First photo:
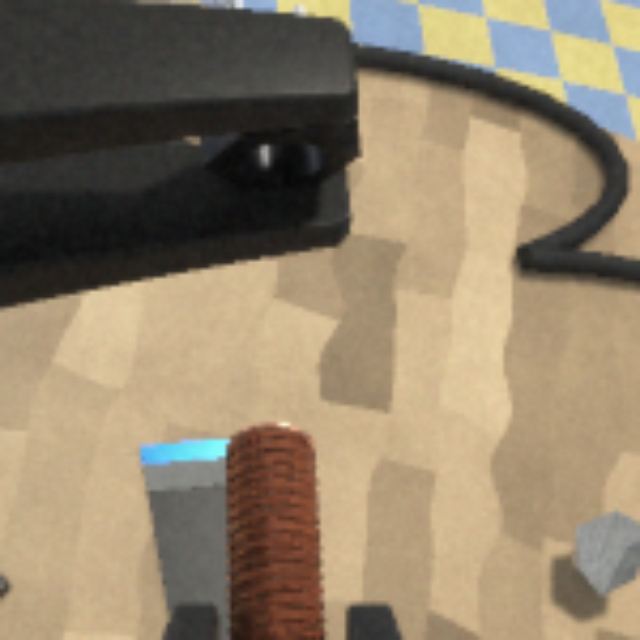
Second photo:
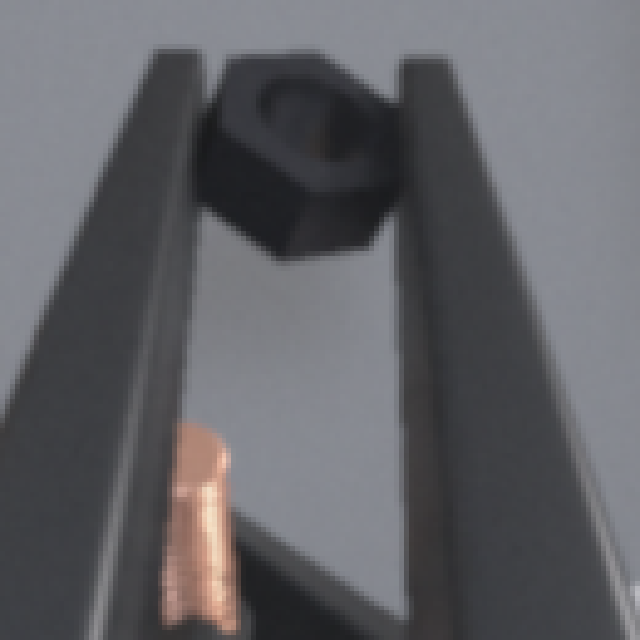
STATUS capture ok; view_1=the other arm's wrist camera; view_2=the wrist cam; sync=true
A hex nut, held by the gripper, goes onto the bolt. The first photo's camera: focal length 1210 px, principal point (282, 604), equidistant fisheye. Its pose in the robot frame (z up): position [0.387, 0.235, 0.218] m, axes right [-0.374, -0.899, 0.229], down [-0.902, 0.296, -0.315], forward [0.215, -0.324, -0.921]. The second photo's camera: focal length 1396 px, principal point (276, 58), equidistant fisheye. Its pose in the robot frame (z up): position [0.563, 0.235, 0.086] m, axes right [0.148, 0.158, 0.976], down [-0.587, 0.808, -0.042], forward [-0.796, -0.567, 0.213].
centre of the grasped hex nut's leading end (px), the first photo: (282, 162)
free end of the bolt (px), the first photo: (270, 445)
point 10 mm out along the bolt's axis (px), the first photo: (267, 370)
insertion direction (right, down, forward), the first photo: [0.04, 0.91, -0.41]
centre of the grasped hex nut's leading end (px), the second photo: (282, 189)
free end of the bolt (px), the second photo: (177, 456)
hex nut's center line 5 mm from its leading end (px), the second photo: (302, 148)
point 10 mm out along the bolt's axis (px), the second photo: (170, 388)
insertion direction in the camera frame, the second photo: [0.02, 0.84, 0.55]
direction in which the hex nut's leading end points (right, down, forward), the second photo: [-0.33, 0.75, 0.57]
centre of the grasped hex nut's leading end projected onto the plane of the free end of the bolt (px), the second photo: (286, 439)
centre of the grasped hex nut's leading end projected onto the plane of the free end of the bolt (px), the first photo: (294, 388)
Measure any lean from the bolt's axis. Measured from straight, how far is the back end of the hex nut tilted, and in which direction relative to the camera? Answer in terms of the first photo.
20°, toward the camera
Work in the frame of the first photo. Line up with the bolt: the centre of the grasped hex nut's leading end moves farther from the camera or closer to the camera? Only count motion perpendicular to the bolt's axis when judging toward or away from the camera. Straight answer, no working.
farther
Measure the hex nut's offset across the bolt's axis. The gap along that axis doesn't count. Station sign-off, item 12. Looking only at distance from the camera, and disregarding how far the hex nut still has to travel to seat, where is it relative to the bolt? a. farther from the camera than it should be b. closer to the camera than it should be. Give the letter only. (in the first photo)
b
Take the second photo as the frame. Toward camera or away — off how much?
2 mm away from the camera.
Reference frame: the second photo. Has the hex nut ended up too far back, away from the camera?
Yes
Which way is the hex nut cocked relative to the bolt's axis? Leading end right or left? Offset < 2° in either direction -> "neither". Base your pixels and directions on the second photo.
left
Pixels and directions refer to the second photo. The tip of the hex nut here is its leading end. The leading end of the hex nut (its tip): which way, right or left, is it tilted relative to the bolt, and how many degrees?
Left, 20°
